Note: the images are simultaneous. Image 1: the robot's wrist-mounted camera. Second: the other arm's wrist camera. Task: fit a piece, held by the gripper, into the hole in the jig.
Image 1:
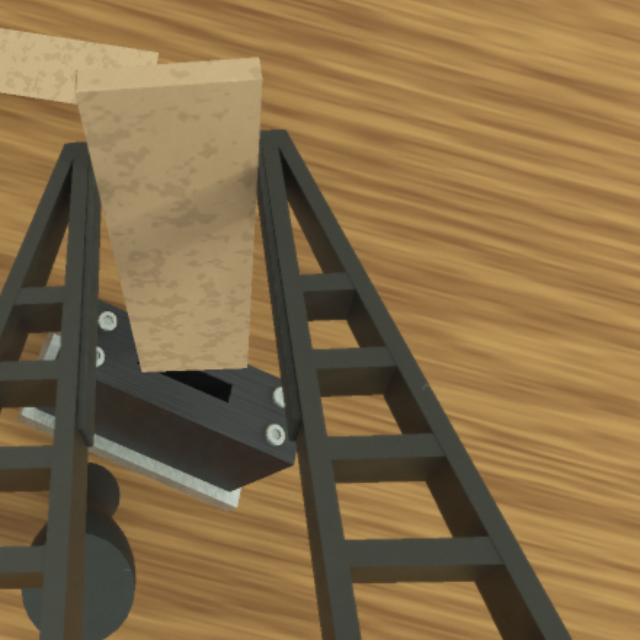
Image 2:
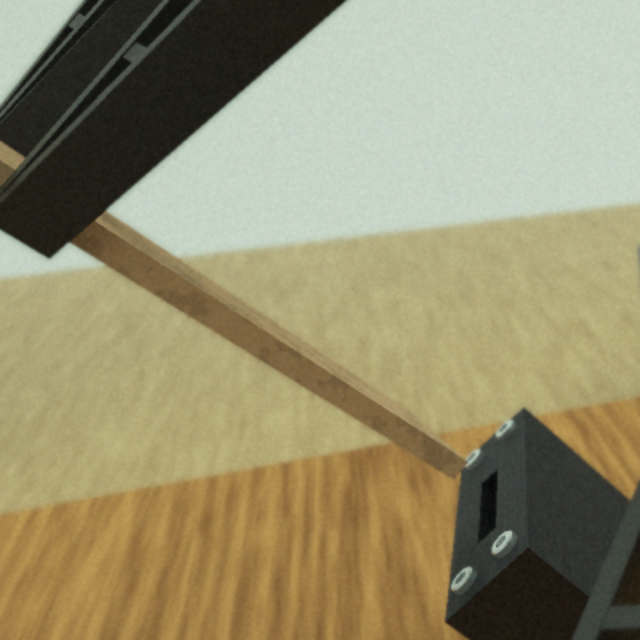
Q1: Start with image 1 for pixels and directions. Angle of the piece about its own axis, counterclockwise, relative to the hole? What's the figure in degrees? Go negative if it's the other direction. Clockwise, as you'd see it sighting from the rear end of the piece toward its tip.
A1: 18
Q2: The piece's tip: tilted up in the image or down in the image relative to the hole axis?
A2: Down
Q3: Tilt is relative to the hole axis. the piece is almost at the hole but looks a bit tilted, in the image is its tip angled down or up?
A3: its tip is angled down.
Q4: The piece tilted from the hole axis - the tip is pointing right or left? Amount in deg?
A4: 21° right
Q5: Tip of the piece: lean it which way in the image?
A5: Left
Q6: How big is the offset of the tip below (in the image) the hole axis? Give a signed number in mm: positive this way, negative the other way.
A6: 1.9
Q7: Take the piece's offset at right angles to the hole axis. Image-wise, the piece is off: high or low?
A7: Low
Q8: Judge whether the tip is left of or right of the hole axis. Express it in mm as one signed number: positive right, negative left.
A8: -3.1
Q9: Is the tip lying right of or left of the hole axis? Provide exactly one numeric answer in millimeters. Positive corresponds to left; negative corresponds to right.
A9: 3.1
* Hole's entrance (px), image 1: (185, 373)
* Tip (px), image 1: (193, 362)
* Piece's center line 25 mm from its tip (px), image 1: (188, 306)
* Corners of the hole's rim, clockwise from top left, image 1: (143, 346), (232, 384), (228, 402), (137, 362)
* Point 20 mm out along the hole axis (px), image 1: (218, 345)
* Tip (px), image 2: (432, 444)
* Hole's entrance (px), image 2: (487, 504)
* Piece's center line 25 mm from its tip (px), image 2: (305, 363)
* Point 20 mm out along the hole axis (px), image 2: (393, 427)
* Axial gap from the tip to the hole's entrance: 14.4 mm
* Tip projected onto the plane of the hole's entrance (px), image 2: (499, 499)
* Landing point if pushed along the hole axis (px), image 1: (171, 381)
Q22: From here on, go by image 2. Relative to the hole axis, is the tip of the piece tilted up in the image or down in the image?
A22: Up
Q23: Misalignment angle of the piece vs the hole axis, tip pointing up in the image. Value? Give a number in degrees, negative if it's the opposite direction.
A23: 6
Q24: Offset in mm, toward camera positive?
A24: 3.2 mm
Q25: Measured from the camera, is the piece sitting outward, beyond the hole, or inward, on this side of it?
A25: Inward
